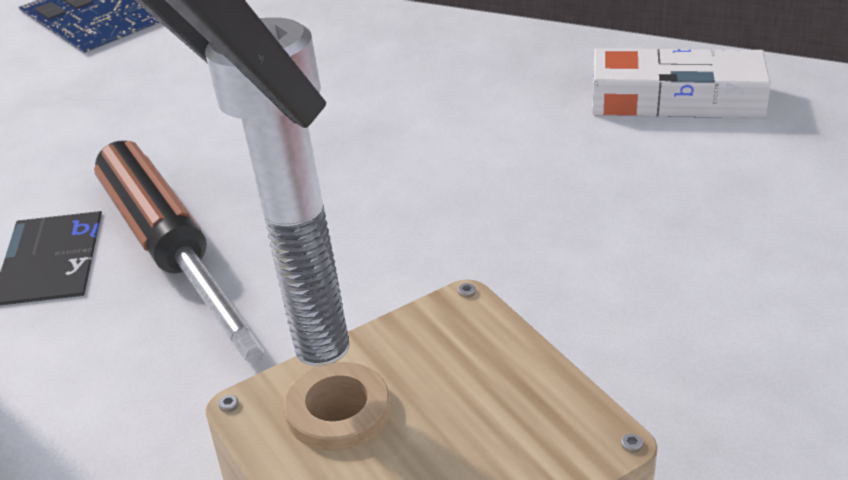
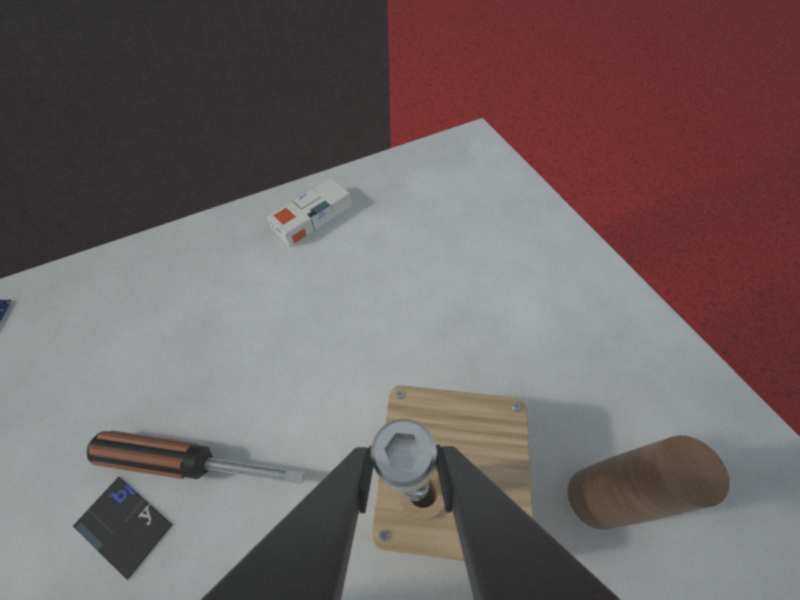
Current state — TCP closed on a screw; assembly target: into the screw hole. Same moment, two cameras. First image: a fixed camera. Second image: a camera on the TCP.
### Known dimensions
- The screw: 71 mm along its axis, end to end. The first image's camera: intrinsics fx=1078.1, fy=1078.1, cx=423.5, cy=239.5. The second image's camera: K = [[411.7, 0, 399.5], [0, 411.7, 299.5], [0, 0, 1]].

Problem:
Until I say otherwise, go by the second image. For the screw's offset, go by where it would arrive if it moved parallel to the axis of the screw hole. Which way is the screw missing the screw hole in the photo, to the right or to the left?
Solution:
It's missing it to the left.
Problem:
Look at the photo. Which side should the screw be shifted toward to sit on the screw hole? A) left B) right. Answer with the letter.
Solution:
B
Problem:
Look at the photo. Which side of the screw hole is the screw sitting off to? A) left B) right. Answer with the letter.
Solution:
A
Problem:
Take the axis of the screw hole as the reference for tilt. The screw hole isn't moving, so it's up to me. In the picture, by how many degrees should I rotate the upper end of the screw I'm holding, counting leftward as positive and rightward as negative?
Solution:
-4°
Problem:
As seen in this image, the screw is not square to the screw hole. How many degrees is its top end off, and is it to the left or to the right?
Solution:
4 degrees, to the left
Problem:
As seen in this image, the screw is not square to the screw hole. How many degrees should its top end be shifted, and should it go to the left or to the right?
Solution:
4 degrees, to the right
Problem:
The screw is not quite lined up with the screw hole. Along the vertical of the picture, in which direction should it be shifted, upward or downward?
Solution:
Downward
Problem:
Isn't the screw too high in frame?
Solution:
Yes
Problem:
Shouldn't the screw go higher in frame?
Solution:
No
